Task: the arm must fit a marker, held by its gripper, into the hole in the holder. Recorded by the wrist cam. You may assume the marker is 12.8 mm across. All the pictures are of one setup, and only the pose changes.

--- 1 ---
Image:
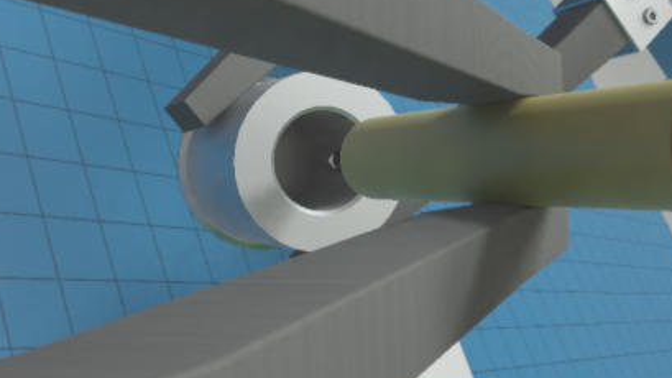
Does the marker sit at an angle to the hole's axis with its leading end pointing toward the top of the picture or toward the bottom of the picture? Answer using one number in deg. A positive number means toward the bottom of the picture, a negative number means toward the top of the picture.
0
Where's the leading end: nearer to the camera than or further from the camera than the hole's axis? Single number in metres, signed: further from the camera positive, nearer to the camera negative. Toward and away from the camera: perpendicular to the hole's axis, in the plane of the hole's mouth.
0.0000
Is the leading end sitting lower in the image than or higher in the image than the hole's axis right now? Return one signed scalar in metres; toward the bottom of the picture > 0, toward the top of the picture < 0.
0.0000
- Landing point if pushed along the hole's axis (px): [324, 160]
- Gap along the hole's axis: 0.0037 m

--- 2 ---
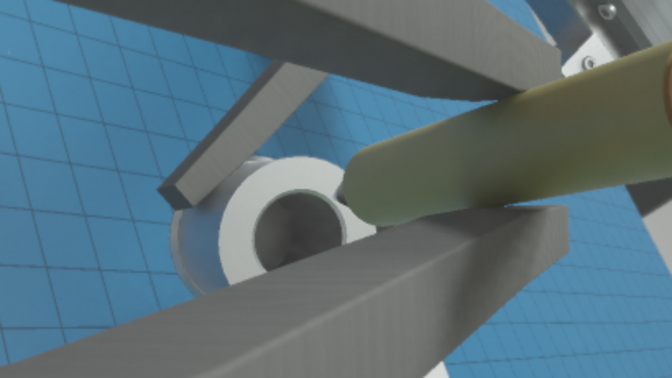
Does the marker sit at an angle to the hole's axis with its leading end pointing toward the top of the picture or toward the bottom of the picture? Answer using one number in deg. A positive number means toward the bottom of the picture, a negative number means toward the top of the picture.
5
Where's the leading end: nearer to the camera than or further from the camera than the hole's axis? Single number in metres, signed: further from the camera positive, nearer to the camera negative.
-0.0039
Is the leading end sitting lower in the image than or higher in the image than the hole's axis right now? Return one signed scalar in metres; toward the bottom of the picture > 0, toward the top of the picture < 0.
-0.0077
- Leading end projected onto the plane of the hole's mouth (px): [283, 197]
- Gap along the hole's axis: 0.0279 m

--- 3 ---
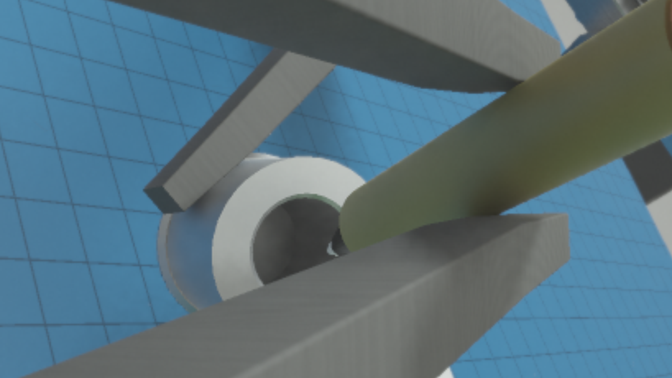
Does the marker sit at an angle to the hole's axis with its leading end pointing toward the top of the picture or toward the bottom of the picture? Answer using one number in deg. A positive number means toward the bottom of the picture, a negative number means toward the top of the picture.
15
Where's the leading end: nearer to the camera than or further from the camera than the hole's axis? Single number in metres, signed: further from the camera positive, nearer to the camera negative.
0.0027
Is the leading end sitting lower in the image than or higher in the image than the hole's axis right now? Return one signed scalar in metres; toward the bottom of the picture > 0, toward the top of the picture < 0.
-0.0006
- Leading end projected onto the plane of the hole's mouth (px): [321, 249]
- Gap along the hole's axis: 0.0047 m

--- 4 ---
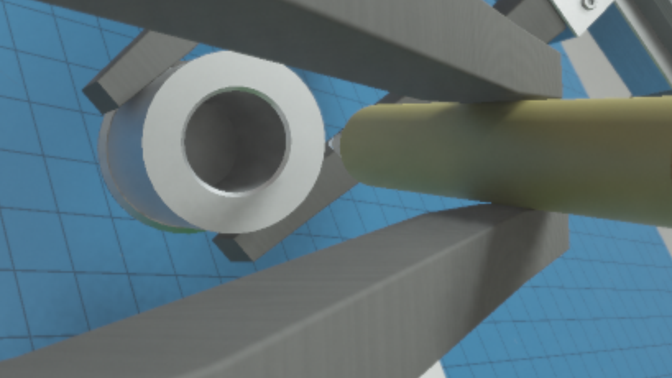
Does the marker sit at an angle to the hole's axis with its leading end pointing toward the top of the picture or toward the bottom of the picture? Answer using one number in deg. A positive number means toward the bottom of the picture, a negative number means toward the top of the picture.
-3
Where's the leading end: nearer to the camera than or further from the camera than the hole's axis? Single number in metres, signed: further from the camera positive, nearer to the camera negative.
0.0134
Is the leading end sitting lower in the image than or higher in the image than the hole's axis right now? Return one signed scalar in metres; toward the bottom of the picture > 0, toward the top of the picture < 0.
0.0018
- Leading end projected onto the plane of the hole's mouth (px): [312, 144]
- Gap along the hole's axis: 0.0099 m

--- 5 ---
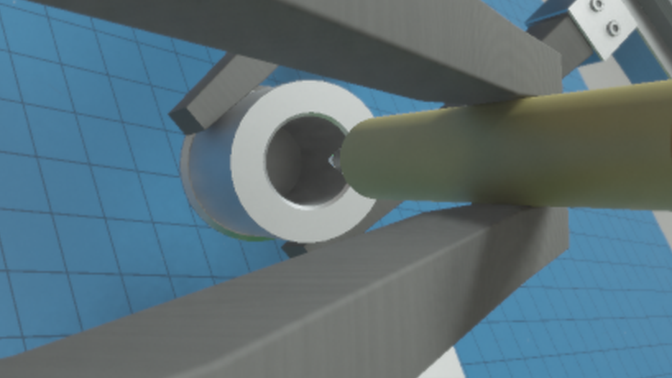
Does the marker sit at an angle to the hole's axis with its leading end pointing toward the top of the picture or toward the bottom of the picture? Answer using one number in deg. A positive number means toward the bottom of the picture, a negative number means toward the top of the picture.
0
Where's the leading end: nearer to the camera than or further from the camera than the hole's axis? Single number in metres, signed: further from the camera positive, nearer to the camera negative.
-0.0058
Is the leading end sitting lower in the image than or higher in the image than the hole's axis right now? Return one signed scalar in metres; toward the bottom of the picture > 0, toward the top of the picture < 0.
0.0000
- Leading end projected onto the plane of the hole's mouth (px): [282, 162]
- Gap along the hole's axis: 0.0265 m
